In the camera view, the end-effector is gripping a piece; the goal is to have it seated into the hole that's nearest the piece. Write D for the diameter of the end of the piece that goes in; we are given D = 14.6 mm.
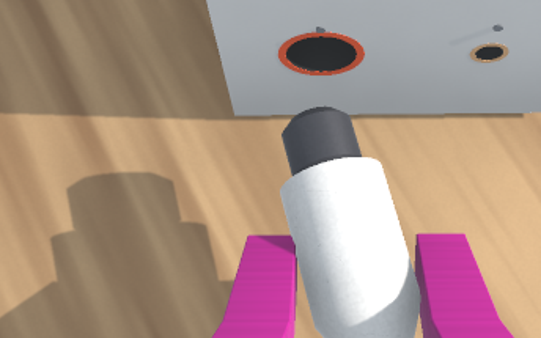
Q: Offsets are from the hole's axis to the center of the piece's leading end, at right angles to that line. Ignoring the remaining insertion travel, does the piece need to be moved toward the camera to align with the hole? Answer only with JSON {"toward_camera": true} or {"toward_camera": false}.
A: {"toward_camera": false}

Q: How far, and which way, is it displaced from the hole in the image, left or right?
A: 2 mm left

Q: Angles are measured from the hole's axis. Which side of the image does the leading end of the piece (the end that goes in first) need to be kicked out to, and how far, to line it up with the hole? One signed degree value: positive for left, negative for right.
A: -14°
